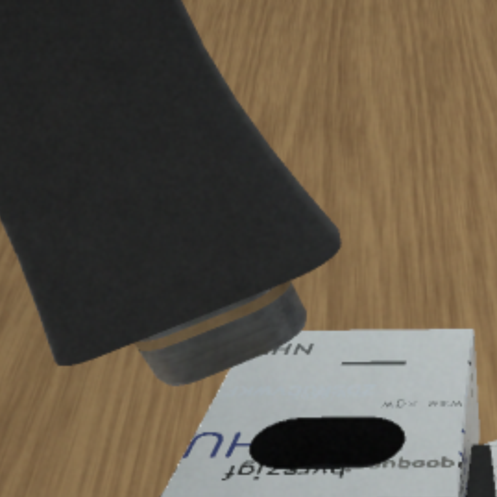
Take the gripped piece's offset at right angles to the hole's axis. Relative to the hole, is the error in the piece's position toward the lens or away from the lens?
Away from the lens
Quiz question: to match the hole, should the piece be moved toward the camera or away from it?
Toward it
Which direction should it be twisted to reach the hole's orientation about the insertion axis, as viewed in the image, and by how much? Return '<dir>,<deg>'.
clockwise,14
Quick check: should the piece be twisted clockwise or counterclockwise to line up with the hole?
clockwise
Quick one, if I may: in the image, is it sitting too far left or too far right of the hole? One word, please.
left
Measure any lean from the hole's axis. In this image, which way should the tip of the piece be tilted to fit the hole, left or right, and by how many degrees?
Left, 16 degrees
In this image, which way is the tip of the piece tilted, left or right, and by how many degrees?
Right, 16 degrees
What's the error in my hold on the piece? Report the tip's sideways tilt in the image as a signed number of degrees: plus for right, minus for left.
16°
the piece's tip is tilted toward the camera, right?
yes
